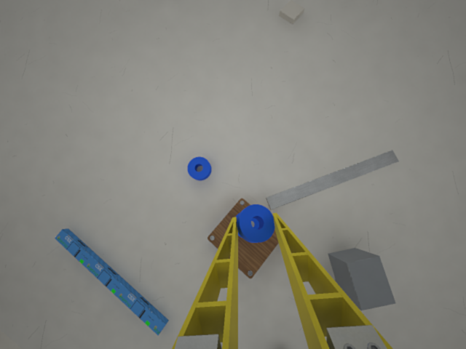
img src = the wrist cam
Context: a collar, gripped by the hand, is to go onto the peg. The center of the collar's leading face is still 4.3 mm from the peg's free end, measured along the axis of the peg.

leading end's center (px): (253, 224)
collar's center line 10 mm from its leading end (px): (256, 223)
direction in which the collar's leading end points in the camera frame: [-0.21, 0.36, 0.91]
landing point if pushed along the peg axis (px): (252, 224)
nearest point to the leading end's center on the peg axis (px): (251, 224)
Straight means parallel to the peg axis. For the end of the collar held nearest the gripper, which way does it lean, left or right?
right
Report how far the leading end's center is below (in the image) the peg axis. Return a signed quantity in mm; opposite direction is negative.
-0.2
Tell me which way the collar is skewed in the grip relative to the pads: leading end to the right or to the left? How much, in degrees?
left, 19 deg
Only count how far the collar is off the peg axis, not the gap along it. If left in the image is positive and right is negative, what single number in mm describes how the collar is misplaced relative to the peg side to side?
-1.9 mm
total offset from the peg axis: 1.9 mm
